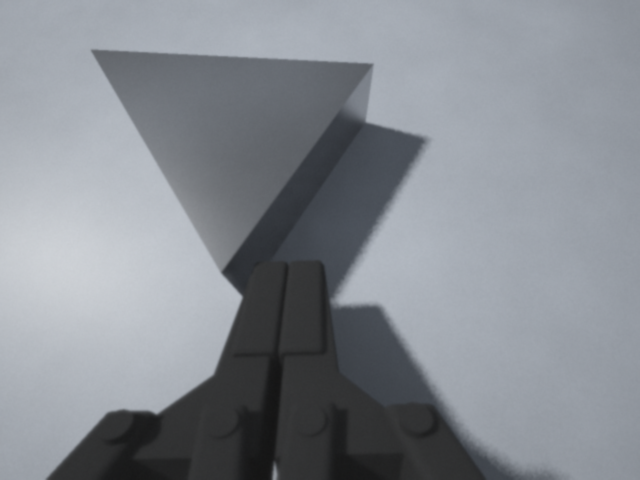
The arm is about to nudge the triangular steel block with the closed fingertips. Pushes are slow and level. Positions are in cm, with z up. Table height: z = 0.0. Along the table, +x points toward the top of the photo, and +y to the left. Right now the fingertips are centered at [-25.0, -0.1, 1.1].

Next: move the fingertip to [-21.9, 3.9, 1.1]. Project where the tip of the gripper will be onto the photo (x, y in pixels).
[160, 193]

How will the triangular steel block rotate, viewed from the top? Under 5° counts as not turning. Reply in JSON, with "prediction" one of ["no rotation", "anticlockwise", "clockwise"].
{"prediction": "clockwise"}
